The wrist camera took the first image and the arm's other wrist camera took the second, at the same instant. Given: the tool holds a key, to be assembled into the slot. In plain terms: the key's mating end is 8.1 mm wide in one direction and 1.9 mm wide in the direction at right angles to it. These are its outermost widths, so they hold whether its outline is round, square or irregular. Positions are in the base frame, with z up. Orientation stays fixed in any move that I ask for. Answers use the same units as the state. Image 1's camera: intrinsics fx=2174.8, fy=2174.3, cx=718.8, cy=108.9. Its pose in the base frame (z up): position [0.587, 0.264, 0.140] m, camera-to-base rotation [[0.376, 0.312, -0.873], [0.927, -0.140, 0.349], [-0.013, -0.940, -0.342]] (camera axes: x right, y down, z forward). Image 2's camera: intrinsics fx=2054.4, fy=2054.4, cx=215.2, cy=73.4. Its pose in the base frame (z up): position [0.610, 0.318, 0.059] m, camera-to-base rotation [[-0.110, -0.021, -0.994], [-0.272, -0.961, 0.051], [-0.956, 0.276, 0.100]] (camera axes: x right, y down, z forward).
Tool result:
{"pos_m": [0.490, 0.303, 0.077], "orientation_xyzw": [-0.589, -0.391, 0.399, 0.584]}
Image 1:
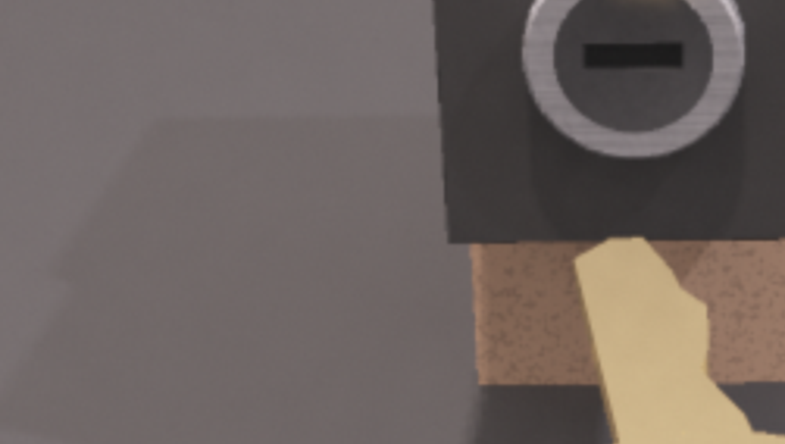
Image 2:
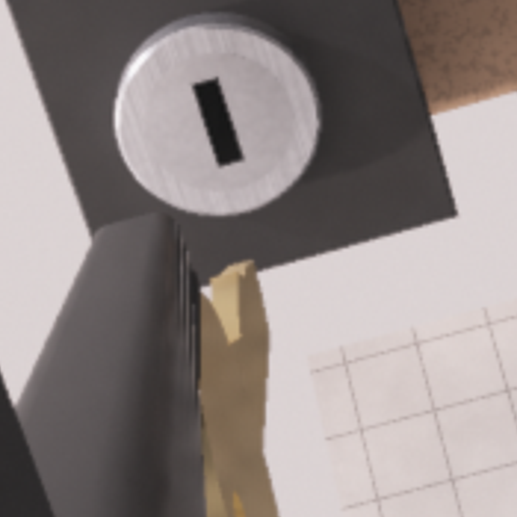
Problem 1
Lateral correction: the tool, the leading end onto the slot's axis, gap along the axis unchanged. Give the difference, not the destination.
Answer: [0.000, -0.001, 0.002]
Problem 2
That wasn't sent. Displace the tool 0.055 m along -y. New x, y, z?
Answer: [0.490, 0.248, 0.077]
